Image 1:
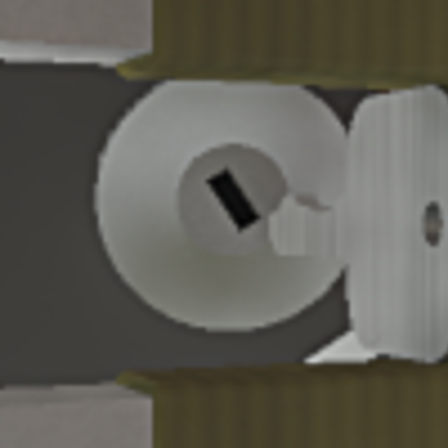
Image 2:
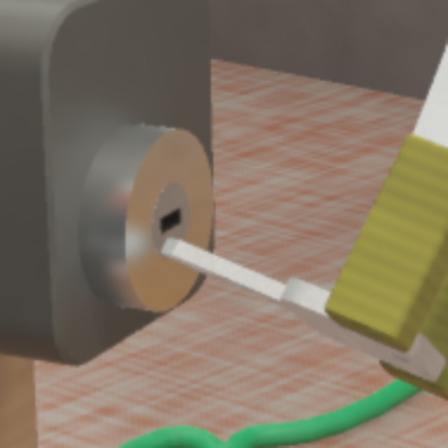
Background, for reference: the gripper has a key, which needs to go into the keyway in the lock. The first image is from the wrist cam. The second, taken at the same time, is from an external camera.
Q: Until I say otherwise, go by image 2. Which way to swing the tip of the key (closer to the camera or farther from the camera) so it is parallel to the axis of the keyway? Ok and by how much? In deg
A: 3.0° farther
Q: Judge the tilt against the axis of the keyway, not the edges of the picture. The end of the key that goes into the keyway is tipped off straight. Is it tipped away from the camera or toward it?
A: toward
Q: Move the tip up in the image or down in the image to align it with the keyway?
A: up
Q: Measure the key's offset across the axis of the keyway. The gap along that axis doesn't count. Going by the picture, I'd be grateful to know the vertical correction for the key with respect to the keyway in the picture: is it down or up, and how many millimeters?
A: Up, 4.2 mm
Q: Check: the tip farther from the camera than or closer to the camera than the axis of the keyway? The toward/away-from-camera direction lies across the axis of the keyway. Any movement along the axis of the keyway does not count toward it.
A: closer
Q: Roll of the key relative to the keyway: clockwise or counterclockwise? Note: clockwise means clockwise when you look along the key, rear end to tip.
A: clockwise
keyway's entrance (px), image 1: (233, 199)
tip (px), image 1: (279, 223)
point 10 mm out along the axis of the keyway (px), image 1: (242, 208)
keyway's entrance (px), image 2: (170, 220)
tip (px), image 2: (166, 246)
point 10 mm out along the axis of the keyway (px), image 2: (224, 228)
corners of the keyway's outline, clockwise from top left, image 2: (159, 218), (180, 206), (181, 223), (160, 235)
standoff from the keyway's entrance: 1.9 mm
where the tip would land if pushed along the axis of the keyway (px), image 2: (156, 245)
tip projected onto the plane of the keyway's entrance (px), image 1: (277, 222)
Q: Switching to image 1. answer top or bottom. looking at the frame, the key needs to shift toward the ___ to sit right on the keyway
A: top
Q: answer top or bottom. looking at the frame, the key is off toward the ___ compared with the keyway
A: bottom
